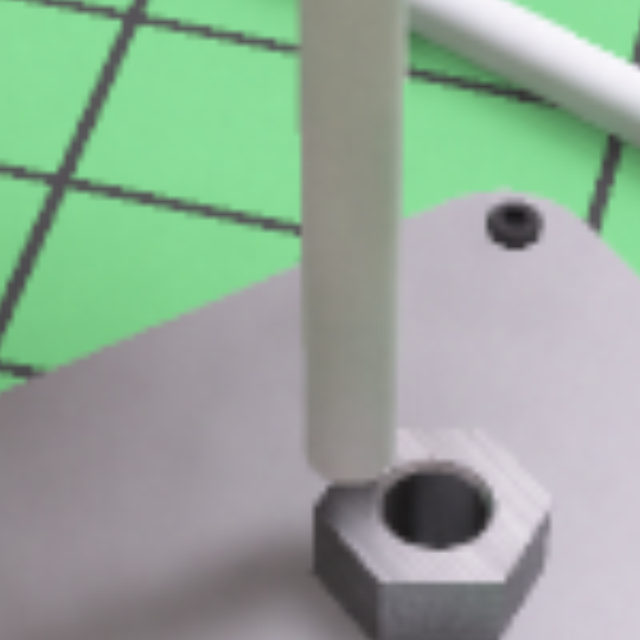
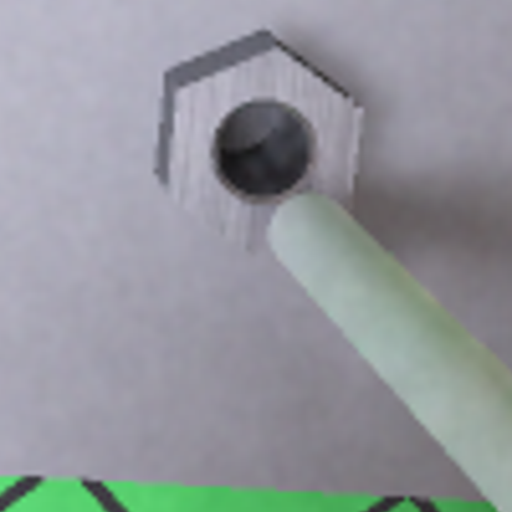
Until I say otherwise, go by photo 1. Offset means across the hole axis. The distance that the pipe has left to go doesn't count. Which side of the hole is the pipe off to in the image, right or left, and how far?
Left, 6 mm
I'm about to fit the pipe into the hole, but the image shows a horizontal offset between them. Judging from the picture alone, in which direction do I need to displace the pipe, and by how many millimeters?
Right, 6 mm.
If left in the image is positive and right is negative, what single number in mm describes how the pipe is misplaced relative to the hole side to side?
+6 mm
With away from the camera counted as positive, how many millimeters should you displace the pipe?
-2 mm
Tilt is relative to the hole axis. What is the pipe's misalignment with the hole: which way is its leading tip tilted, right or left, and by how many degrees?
Right, 2 degrees
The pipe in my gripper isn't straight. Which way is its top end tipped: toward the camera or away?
Toward the camera.
